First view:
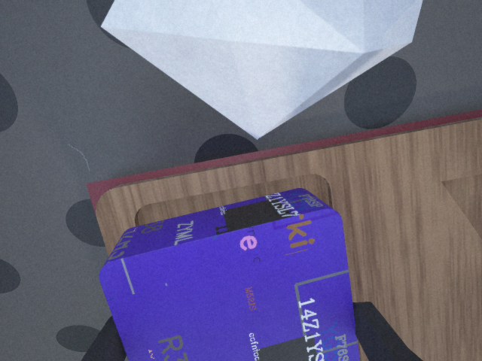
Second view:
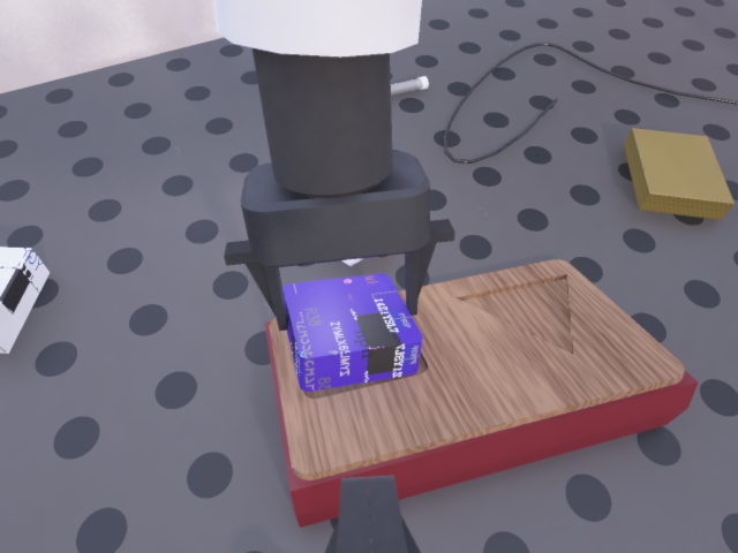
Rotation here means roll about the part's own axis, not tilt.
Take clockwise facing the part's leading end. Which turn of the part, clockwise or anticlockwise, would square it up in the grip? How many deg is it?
9° anticlockwise
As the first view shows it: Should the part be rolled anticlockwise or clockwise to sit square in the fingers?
Clockwise
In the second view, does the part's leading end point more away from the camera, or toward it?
Away
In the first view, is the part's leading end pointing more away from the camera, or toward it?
Away
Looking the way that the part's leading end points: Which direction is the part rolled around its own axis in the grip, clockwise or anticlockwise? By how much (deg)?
9° anticlockwise
